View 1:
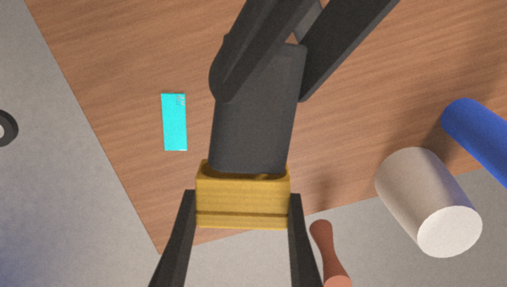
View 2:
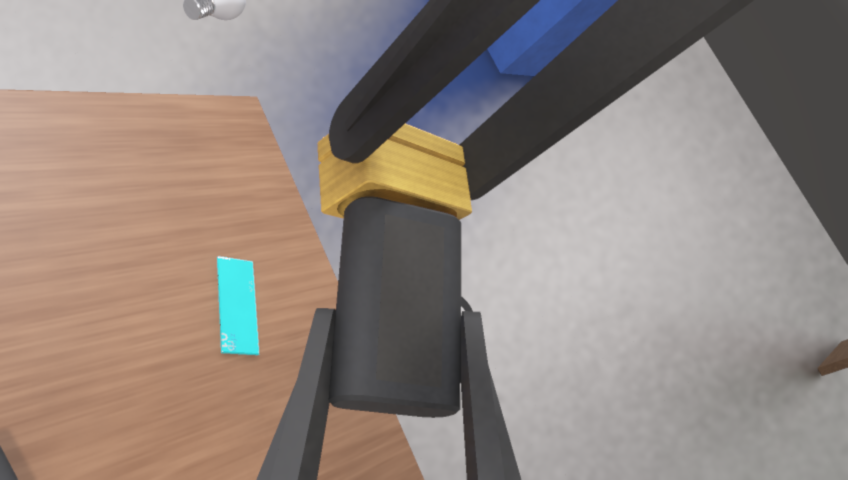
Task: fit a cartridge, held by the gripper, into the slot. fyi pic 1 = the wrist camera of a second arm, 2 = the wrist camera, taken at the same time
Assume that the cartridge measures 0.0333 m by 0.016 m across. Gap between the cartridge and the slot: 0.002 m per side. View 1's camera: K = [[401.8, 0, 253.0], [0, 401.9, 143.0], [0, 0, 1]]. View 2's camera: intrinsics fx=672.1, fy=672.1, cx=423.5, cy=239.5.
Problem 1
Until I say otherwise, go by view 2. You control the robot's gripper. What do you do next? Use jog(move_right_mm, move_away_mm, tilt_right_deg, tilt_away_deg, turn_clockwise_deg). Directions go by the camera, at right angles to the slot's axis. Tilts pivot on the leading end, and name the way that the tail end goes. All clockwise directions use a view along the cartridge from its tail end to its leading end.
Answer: jog(-1.3, 3.0, 8, 1, 17)

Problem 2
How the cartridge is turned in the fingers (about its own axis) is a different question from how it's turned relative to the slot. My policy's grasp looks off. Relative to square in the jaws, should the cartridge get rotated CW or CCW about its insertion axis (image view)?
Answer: CCW

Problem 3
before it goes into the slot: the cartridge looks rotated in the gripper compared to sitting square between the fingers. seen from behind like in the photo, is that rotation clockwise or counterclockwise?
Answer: clockwise

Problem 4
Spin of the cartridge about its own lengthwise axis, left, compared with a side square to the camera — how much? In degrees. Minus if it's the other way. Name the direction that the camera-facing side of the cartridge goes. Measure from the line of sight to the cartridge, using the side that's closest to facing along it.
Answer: -23
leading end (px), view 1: (246, 167)
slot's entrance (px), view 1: (243, 169)
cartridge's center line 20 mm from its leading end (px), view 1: (253, 122)
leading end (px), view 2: (403, 215)
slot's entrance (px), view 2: (399, 213)
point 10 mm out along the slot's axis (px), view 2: (402, 245)
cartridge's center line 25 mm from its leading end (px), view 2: (400, 300)
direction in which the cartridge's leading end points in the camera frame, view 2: [0.03, -0.92, 0.40]
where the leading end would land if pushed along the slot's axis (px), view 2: (403, 208)
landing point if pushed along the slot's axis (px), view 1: (246, 172)
